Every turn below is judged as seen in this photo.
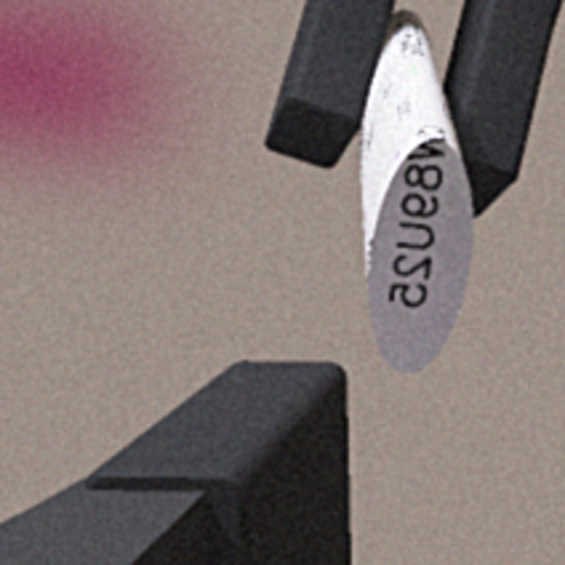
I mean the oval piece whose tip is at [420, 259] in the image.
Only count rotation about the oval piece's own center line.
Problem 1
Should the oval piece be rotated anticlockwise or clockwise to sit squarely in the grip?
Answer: clockwise
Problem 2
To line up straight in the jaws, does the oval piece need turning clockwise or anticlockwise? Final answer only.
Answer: clockwise
